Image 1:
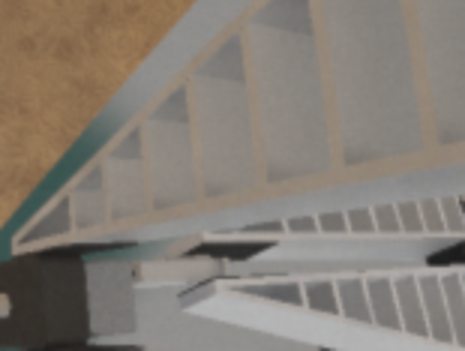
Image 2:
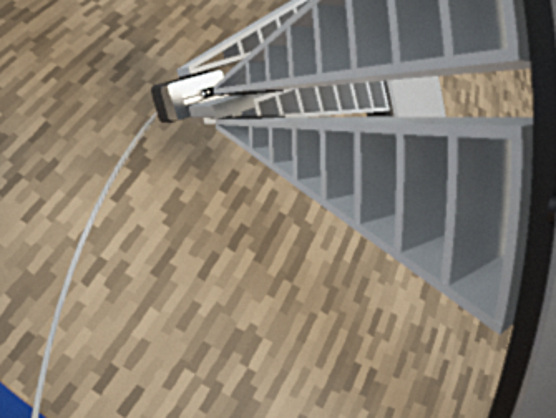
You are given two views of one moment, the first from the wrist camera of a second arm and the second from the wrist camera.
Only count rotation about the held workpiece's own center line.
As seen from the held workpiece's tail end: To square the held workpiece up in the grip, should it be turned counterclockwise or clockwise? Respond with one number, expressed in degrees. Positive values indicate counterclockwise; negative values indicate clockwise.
-13
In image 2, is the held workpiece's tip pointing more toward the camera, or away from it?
Away
